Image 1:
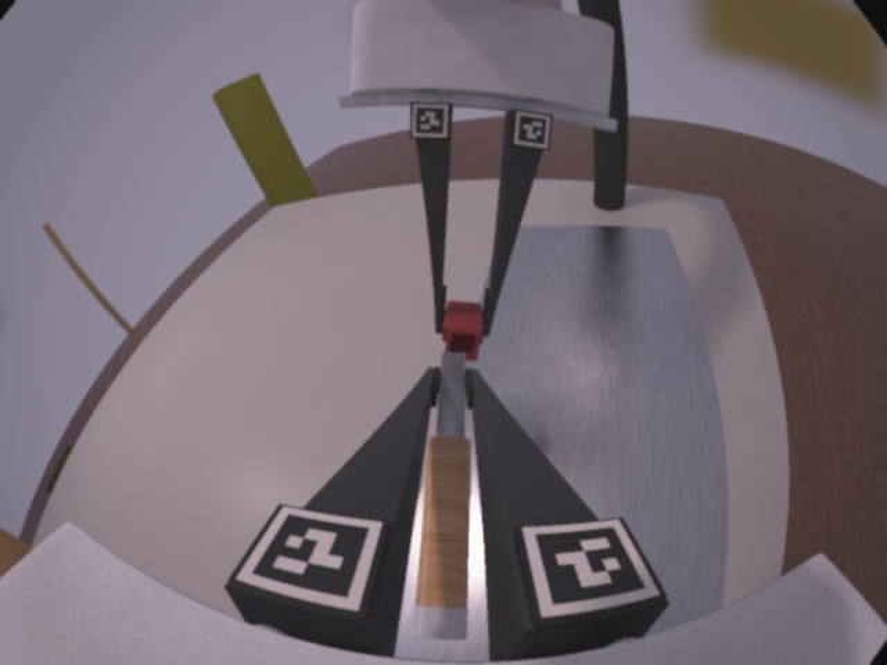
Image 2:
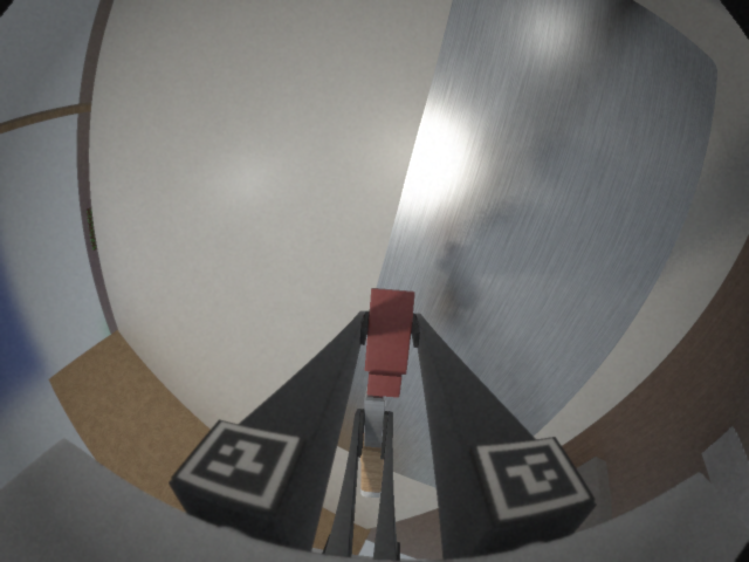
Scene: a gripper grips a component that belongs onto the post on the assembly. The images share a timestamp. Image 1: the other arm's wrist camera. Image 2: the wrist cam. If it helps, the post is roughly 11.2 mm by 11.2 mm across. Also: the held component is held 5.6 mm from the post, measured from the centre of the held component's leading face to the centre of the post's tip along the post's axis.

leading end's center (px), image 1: (462, 345)
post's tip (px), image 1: (452, 358)
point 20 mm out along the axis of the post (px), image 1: (453, 330)
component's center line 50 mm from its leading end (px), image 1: (463, 309)
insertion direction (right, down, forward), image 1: [-0.06, 0.71, -0.70]
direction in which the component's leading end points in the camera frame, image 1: [-0.09, 0.43, -0.90]
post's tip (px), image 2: (375, 392)
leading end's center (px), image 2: (383, 390)
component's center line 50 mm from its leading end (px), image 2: (392, 295)
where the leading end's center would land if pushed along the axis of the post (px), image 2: (383, 397)
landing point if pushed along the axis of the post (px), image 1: (462, 354)
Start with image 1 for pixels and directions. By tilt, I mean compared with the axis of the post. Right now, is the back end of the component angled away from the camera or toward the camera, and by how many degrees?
Away from the camera, 20 degrees
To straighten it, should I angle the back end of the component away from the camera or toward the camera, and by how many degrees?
Toward the camera, 20 degrees
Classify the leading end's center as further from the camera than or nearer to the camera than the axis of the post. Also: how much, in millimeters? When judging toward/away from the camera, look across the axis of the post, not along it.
nearer, 3.5 mm
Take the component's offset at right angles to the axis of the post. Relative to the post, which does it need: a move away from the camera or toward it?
away
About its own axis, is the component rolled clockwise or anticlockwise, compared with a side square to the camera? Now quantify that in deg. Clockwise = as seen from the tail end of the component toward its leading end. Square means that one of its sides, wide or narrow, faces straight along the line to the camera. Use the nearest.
anticlockwise, 3°
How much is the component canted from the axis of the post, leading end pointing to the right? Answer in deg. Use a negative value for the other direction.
-1
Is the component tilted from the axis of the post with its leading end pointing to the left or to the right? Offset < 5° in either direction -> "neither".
neither
